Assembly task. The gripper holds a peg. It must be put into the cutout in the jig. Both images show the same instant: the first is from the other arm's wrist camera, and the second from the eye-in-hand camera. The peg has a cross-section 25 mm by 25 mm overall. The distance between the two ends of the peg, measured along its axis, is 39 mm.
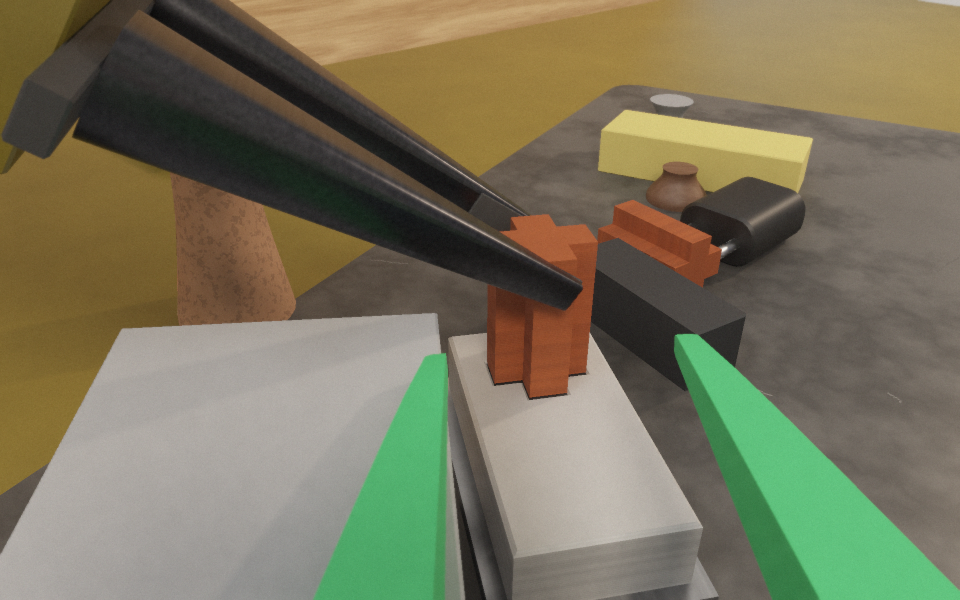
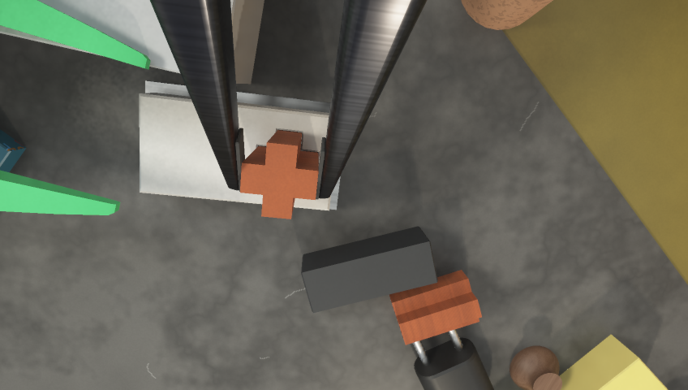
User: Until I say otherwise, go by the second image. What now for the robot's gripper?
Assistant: It's lined up and straight, so push it straight in.
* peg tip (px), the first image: (536, 366)
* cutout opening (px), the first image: (536, 367)
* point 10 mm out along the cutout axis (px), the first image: (537, 336)
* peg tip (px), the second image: (287, 161)
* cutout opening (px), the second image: (287, 161)
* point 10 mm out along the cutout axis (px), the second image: (285, 165)
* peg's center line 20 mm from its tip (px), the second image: (283, 170)
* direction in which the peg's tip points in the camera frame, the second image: [-0.06, -0.25, 0.97]
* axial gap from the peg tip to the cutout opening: 0 mm
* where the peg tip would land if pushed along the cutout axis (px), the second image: (287, 161)
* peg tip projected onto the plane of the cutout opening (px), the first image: (535, 367)

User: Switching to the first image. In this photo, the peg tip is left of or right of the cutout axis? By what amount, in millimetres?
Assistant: 0 mm
